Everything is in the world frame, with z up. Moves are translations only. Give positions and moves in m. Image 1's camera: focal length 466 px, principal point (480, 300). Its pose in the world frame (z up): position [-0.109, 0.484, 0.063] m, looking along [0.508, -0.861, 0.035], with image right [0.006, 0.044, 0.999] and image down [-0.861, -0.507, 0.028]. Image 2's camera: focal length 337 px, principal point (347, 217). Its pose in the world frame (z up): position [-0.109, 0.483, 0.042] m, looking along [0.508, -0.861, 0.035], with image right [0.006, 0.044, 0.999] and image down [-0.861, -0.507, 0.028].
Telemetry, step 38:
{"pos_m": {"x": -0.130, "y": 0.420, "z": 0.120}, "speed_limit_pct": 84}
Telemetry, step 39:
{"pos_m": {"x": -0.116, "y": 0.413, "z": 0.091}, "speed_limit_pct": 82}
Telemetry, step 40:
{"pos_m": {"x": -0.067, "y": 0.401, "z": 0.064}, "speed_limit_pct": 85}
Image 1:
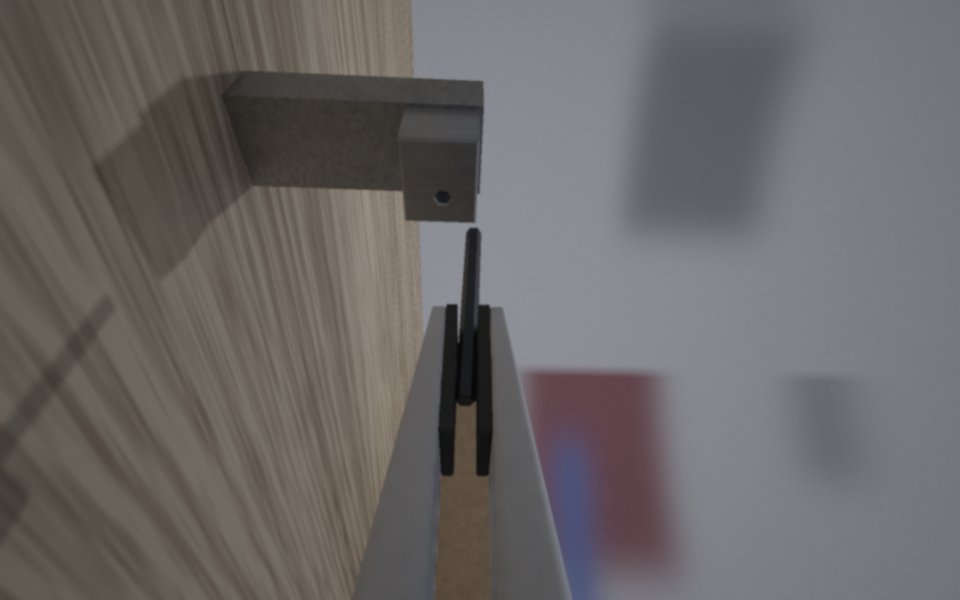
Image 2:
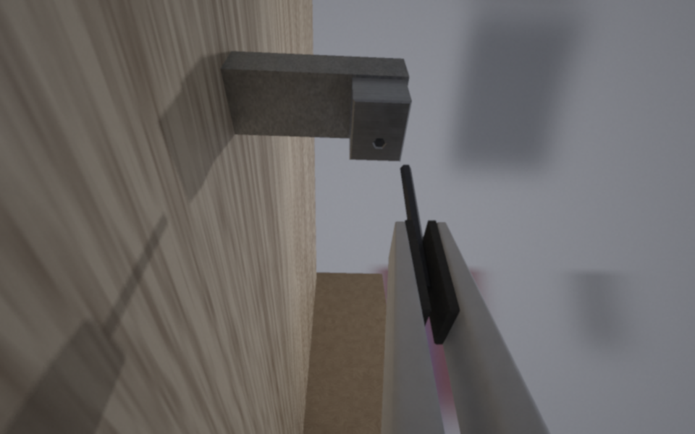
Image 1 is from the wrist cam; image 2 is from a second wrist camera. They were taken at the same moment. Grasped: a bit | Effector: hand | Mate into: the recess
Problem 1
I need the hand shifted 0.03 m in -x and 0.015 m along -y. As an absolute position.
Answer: {"x": -0.097, "y": 0.386, "z": 0.064}

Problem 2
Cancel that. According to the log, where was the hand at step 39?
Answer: {"x": -0.116, "y": 0.413, "z": 0.091}
